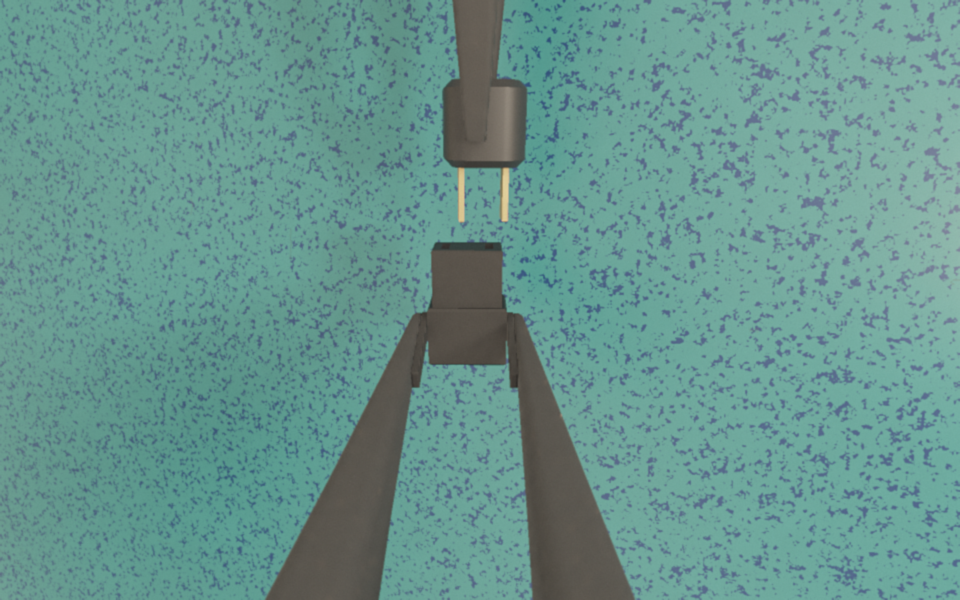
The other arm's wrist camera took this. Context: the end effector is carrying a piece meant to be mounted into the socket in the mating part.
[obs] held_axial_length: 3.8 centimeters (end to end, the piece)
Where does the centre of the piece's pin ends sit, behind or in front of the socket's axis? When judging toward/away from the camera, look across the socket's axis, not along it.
behind
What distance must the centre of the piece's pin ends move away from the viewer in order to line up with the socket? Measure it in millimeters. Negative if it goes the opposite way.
-5.7
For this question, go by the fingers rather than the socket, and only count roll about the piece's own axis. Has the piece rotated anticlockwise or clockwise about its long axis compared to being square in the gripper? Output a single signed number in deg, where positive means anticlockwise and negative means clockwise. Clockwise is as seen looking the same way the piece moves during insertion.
9
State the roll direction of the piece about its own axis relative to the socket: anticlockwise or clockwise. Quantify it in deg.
anticlockwise, 6°
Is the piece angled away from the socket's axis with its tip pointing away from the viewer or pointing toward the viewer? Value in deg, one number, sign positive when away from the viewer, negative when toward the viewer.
0
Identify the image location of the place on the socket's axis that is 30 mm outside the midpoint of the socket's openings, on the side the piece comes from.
(466, 138)
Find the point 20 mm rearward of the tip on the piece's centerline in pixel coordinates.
(482, 150)
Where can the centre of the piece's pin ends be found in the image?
(482, 220)
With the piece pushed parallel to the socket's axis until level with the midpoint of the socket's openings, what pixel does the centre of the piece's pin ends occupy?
(482, 242)
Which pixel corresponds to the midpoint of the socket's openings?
(467, 246)
